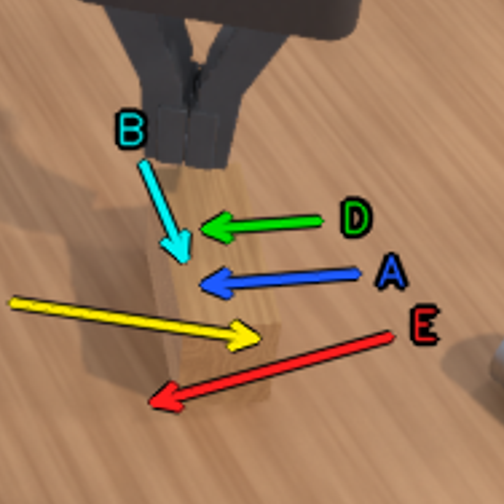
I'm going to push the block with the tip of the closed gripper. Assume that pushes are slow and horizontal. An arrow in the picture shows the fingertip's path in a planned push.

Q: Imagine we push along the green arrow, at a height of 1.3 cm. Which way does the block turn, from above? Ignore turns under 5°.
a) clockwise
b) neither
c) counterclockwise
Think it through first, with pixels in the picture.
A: The push goes from [318, 220] to [206, 229].
In the picture, it goes mostly left.
The center of mass is at [208, 282]. Projected to the push's height, it's at [207, 290].
The push's line passes above the center of mass.
Pushing left, above the center of mass, turns it counterclockwise.
Answer: c
